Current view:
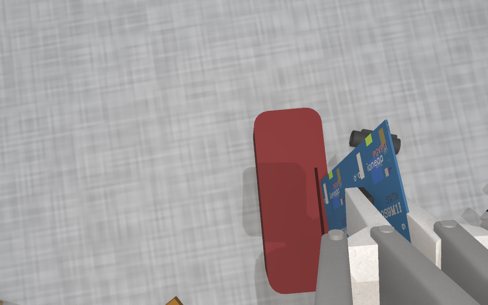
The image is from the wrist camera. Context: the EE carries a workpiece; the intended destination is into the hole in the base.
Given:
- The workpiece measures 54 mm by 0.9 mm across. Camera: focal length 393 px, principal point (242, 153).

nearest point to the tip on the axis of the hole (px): (325, 213)
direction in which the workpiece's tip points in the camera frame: [-0.10, 0.33, 0.94]
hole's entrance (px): (320, 213)
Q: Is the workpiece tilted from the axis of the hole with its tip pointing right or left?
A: left
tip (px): (328, 227)
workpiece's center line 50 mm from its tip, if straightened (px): (352, 234)
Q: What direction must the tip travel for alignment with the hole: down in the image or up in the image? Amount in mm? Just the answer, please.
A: up, 7.7 mm
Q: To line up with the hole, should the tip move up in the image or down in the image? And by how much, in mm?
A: up, 7.7 mm
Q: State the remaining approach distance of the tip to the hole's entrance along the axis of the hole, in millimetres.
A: Can't tell exactly from nearly end-on: probably 5 to 30 mm. A side view would help.
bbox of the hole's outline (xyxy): [314, 168, 327, 259]
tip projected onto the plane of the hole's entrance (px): (323, 226)
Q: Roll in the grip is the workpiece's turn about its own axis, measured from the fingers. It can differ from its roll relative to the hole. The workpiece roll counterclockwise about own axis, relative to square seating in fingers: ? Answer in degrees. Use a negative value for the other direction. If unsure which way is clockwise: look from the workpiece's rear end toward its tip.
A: 1.3
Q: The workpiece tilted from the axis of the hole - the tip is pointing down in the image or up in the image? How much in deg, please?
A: down, 11.9 degrees
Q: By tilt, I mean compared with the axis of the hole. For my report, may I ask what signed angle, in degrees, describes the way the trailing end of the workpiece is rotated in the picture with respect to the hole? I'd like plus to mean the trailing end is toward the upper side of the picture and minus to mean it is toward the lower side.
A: +11.9°
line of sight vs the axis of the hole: 10.6 degrees
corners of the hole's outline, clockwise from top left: (314, 169), (317, 168), (327, 259), (324, 259)
